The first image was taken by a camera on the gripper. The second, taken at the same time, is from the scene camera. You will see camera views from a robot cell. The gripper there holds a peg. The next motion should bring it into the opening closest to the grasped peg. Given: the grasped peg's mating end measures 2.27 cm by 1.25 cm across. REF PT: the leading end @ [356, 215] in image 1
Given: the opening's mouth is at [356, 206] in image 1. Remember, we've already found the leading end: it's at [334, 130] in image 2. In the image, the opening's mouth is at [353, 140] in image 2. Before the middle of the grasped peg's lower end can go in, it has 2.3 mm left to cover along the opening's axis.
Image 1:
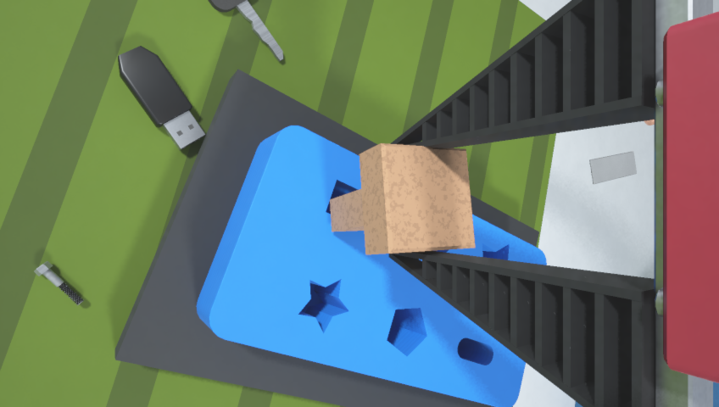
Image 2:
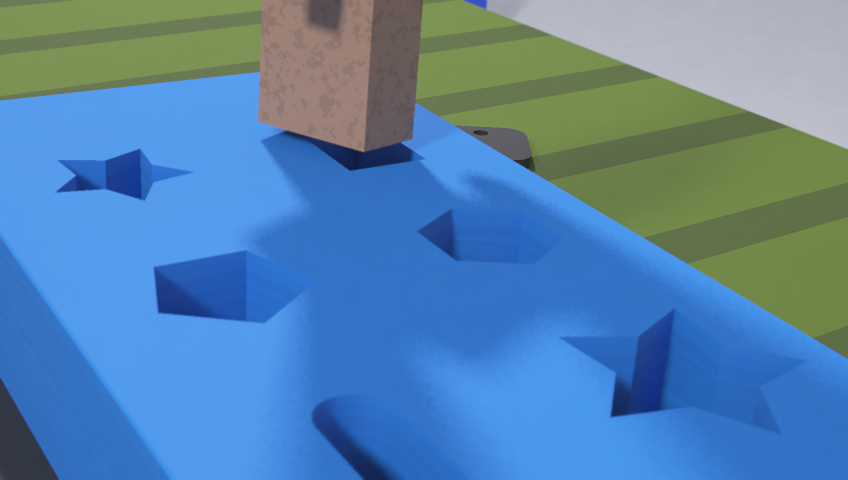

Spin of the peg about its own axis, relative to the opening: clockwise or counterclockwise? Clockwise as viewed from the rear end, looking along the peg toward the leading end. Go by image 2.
Counterclockwise
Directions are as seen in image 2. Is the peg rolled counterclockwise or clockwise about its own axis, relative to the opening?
Counterclockwise
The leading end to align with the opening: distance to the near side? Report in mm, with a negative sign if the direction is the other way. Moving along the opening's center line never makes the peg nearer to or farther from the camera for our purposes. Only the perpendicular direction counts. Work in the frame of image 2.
-2
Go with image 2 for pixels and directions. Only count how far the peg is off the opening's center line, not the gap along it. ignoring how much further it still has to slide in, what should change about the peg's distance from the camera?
make it farther
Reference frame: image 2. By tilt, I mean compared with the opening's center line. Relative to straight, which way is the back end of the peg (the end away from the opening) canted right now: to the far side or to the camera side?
Far side
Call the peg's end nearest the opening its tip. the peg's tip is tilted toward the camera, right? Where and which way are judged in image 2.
yes
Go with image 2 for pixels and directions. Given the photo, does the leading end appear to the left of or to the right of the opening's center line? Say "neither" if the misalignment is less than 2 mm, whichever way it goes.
Left
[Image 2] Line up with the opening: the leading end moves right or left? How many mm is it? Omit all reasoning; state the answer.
3 mm right
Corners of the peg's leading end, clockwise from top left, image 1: [329, 199], [380, 199], [382, 229], [331, 231]
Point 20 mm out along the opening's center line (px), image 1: [382, 204]
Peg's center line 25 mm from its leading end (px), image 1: [388, 207]
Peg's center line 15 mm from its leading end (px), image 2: [339, 39]
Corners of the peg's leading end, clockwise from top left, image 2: [257, 122], [308, 111], [412, 139], [363, 151]
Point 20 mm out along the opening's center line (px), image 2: [357, 22]
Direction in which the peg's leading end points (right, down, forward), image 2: [-0.08, 0.94, 0.32]
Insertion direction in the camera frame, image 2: [-0.06, 0.91, 0.41]
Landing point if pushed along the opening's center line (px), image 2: [334, 143]
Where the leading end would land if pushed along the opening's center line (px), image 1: [353, 215]
